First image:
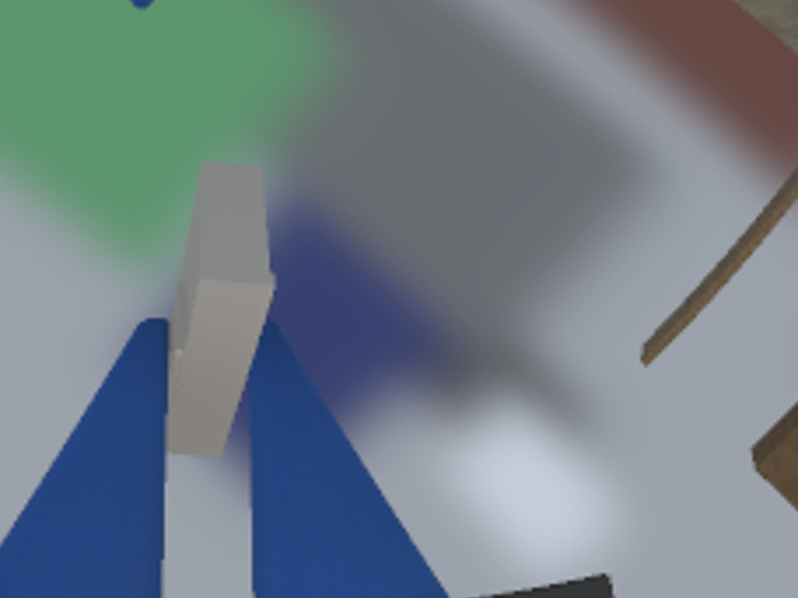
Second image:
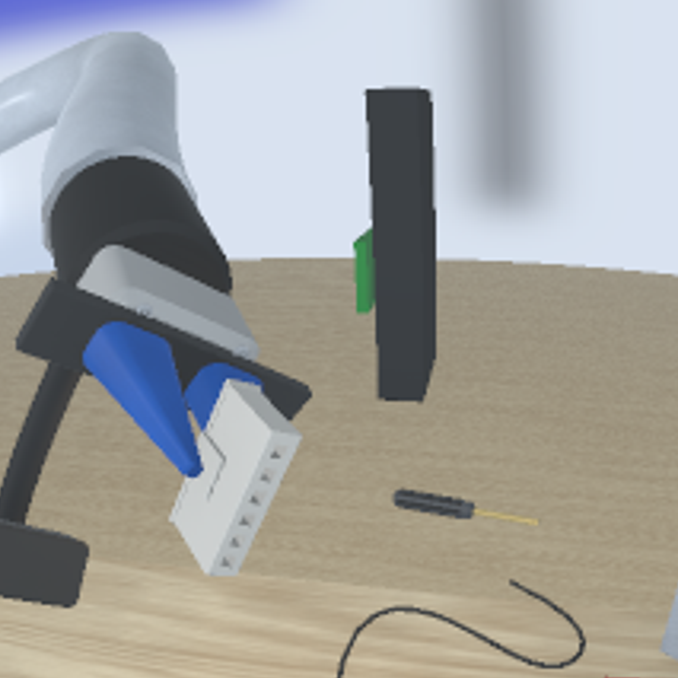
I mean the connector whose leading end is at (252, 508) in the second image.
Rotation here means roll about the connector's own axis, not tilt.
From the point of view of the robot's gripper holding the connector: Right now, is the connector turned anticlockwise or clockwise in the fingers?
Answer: Clockwise

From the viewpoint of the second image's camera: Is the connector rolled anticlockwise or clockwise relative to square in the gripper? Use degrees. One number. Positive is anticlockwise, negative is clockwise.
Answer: 9

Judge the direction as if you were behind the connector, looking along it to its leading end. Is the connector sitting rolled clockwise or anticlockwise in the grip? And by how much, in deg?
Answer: Clockwise, 9°
